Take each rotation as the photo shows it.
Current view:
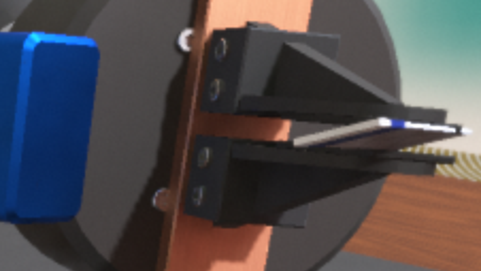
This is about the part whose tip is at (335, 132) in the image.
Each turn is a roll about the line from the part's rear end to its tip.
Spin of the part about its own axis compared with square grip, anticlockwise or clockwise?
anticlockwise
